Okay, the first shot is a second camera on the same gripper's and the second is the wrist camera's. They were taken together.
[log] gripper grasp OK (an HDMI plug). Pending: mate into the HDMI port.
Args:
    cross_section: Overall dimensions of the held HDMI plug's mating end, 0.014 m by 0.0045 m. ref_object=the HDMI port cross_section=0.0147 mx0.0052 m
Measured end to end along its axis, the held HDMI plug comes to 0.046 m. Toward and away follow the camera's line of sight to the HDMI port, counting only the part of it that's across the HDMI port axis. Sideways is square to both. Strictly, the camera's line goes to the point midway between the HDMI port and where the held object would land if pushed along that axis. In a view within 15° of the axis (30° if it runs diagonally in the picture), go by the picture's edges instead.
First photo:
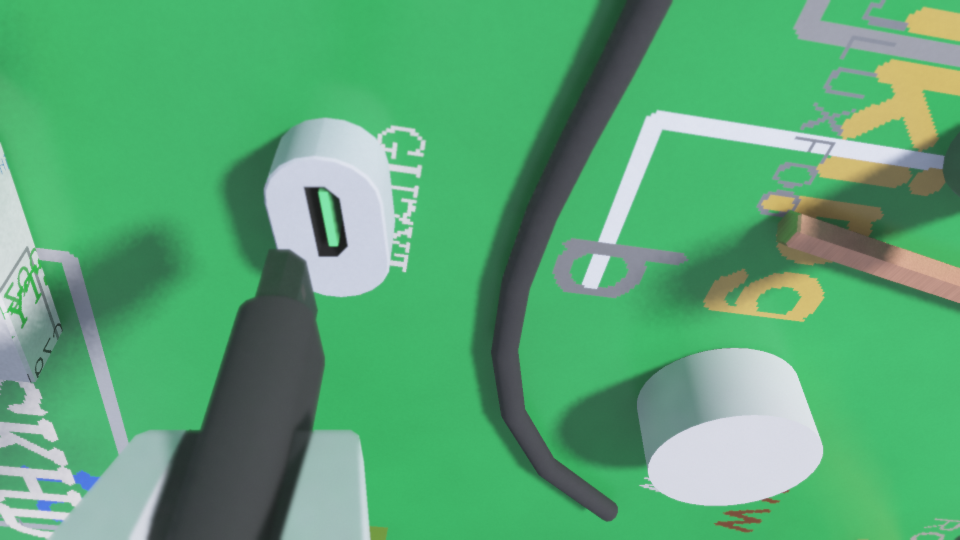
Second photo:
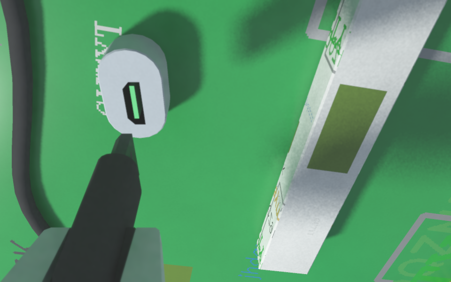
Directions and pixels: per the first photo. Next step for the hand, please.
Shift the HDMI plug 0.23 cm to the right and 0.39 cm away from the viewer. Then push it straight in.

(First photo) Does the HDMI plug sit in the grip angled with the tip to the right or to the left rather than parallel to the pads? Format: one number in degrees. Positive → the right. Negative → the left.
0
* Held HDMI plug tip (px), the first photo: [296, 285]
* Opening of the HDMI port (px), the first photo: [327, 223]
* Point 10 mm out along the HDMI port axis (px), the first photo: [317, 268]
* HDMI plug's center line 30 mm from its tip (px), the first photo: [246, 485]
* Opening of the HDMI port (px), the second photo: [133, 104]
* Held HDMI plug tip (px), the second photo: [127, 154]
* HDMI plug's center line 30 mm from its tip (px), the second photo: [98, 247]
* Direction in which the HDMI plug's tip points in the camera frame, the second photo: [0.00, -0.61, 0.79]
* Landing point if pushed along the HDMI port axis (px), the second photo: [139, 116]
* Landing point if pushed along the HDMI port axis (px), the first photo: [316, 201]
